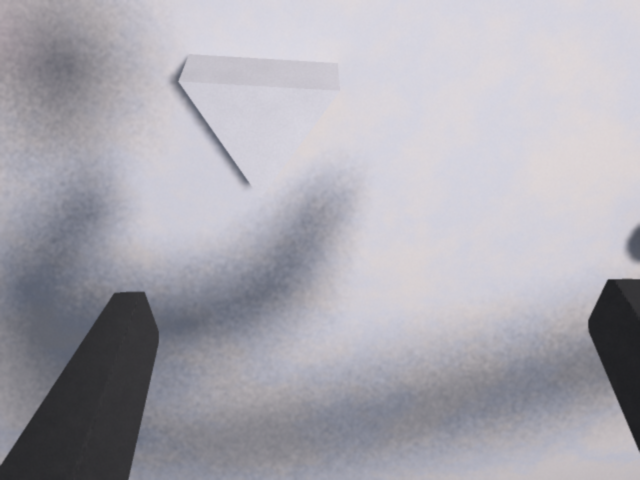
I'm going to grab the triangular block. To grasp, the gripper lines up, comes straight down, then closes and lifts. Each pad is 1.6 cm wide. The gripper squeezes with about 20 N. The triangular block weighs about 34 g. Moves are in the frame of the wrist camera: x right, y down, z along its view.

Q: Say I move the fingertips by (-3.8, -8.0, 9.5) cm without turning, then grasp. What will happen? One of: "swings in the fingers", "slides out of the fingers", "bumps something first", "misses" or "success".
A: success

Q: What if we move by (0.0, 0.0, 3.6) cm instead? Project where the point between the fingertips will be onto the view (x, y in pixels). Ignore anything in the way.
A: (360, 290)

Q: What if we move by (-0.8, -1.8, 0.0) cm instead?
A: (333, 217)

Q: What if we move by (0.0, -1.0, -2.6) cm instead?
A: (390, 264)

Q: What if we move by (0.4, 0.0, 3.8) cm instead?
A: (373, 290)
